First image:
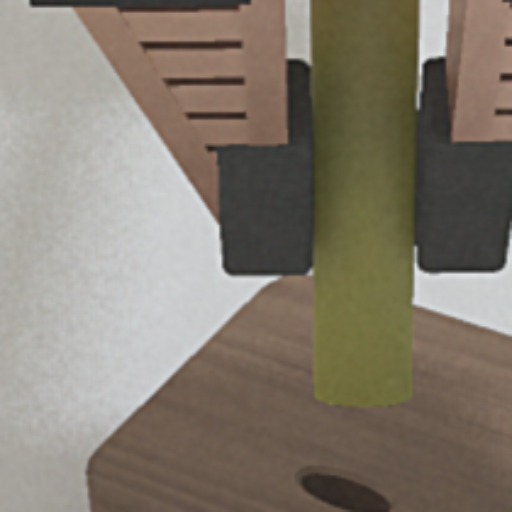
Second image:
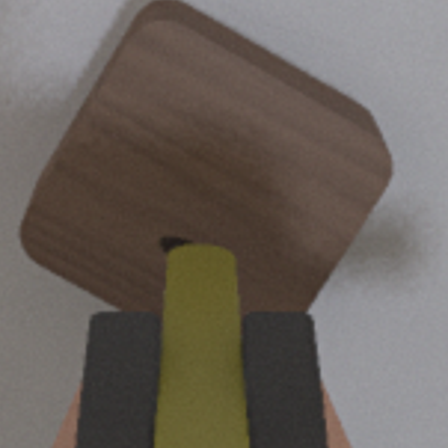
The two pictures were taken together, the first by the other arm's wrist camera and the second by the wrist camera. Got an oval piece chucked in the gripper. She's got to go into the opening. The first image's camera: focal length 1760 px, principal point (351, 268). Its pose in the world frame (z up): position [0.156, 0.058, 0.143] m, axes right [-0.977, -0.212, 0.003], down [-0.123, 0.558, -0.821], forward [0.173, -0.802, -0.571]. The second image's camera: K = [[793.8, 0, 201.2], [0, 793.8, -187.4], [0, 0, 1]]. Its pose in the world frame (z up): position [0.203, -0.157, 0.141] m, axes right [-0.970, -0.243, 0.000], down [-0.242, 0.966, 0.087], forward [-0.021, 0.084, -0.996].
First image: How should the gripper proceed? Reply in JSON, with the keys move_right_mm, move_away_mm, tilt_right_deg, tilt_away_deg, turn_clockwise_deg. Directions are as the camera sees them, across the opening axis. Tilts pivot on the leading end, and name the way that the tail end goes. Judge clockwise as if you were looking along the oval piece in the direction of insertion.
{"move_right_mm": -1.8, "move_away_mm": -5.7, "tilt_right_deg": 0, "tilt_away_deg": -4, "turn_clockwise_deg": 28}

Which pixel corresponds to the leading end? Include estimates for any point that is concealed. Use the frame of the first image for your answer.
(362, 398)

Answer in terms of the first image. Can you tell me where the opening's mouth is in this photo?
(345, 489)

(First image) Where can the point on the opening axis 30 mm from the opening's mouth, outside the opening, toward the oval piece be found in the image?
(345, 252)

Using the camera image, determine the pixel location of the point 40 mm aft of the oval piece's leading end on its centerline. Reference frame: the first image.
(364, 46)

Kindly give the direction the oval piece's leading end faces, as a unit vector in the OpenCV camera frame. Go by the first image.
[0.00, 0.86, 0.52]

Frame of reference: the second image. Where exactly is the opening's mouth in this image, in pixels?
(189, 258)

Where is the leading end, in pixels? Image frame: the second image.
(201, 255)

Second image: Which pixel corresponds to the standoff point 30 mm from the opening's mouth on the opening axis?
(185, 414)

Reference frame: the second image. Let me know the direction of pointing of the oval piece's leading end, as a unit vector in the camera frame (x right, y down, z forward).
[0.00, -0.02, 1.00]

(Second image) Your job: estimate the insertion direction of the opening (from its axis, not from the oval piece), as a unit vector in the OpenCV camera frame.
[0.00, -0.09, 1.00]

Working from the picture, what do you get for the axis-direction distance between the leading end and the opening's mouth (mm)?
7.6 mm

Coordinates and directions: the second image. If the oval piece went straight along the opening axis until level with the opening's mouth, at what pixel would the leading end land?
(201, 225)

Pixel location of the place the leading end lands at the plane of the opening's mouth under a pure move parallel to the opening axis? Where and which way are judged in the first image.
(362, 454)
